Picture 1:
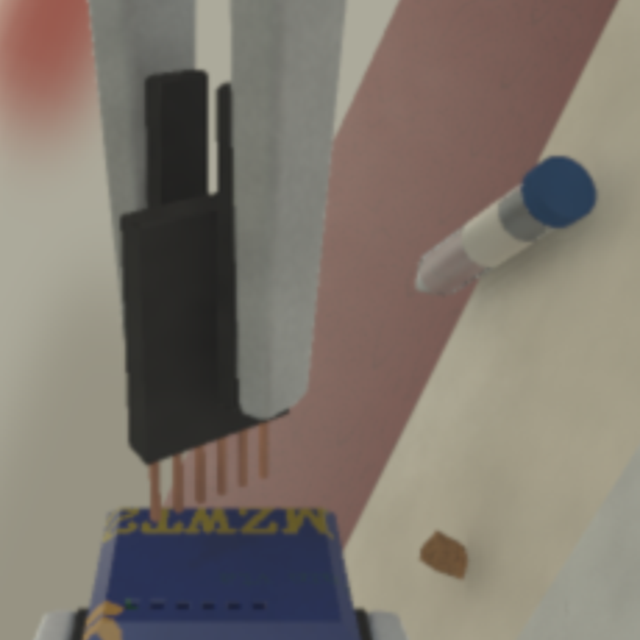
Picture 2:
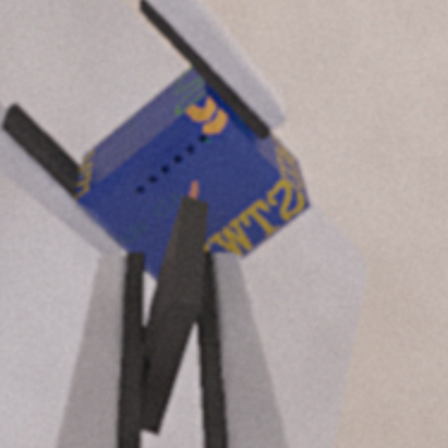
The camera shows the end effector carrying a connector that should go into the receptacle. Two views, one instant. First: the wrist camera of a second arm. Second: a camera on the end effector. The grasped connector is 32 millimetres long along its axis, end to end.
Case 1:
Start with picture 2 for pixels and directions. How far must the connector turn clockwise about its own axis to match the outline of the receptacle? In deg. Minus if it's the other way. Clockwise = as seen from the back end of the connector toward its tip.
32.4
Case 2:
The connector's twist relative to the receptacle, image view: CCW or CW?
CCW
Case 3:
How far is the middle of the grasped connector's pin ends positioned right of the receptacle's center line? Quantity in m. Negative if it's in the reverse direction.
0.001
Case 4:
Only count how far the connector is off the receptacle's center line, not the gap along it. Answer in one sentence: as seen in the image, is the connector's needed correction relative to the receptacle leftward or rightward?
Its needed correction is leftward.
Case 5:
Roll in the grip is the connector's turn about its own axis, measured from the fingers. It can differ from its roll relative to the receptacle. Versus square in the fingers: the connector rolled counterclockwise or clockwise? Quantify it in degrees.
17.1 degrees clockwise
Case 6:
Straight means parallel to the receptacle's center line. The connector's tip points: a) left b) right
b
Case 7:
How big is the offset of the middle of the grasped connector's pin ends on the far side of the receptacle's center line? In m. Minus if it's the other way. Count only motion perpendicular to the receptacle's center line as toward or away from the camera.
0.004
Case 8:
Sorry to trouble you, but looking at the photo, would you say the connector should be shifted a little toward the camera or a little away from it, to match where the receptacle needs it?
toward
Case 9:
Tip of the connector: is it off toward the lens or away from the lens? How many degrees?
Away from the lens, 5.8°
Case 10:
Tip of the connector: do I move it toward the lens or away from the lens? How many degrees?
Toward the lens, 5.8°
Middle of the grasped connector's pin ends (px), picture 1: (211, 497)
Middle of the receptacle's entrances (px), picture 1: (195, 604)
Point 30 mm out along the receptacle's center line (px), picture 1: (193, 319)
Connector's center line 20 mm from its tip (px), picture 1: (209, 320)
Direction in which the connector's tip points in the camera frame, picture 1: [0.01, 0.93, 0.36]
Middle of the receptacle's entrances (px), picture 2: (171, 165)
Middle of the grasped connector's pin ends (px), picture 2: (182, 224)
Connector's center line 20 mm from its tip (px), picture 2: (172, 305)
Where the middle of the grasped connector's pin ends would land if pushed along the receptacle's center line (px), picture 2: (180, 188)
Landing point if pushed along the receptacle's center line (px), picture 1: (211, 582)
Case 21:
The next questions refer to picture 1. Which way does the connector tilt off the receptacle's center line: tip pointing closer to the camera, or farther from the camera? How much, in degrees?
7.5 degrees farther
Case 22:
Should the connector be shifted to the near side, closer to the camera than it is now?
Yes
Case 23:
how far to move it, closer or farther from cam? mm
closer, 4 mm
